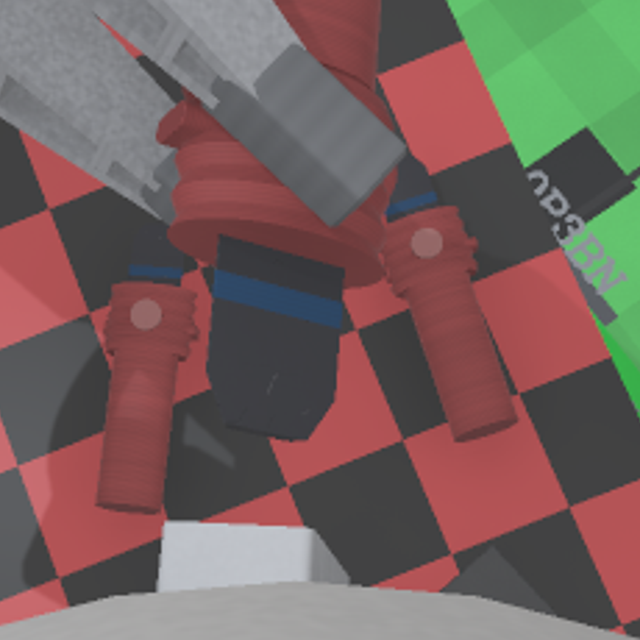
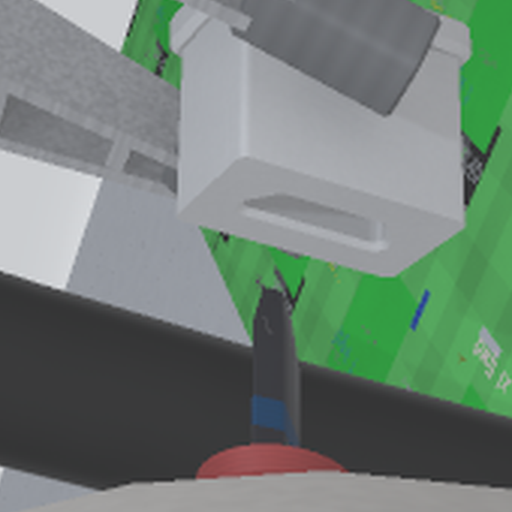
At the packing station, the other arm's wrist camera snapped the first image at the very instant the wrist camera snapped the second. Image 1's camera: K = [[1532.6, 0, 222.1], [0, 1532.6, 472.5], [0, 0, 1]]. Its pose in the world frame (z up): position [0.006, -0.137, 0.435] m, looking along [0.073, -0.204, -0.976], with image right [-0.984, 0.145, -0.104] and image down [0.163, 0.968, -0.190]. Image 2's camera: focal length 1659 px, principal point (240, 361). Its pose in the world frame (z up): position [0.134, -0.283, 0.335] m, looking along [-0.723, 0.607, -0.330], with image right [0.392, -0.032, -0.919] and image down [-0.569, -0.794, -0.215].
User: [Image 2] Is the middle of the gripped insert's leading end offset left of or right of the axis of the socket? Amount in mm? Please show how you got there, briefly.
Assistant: Tip at (278, 307), socket at (321, 221)
Gap along the axis ≈ 11.8 mm
Pushed straight in, it lands at (279, 208)
Its miss has a component of 41.7 px left
Scale that way ≈ 9.23 px/mm
Offset = 41.7 / 9.23 = 4.5 mm
Answer: left, 4.5 mm
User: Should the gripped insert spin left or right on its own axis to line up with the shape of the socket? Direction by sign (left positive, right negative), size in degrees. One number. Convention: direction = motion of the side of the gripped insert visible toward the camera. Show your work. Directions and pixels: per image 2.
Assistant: Across its tip, its midline runs from (270, 308) to (287, 306)
Matched to the socket, that would run from (274, 310) to (283, 304)
So it's rolled about 51° right
Answer: +51
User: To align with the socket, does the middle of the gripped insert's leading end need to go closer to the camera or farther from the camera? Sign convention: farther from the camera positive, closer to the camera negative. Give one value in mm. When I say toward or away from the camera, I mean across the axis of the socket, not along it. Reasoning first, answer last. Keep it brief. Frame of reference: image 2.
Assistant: Image 2: tip at (278, 307), socket at (321, 221)
Image 1: tip at (262, 433), socket at (262, 551)
Let g be the gap along the axis, d the offset away from image 2's camera, and s the offset to the right in image 2
s ≈ -4.5 mm
In image 2 it looks 9.0 mm out along the axis: 0.88 g + 0.48 d + 0.01 s = 9.0
In image 1 it looks -1.1 mm across the axis (right is positive): 0.94 d - 0.33 s = -1.1
Solving: g = 11.8 mm, d = -2.8 mm
Answer: +2.8
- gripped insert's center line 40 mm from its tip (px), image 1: (291, 92)
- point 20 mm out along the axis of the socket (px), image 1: (277, 375)
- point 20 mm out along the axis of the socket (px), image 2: (321, 389)
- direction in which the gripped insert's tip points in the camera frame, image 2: [0.01, -0.91, 0.41]
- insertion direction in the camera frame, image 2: [0.02, -0.91, 0.41]
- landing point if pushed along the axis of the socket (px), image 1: (252, 542)
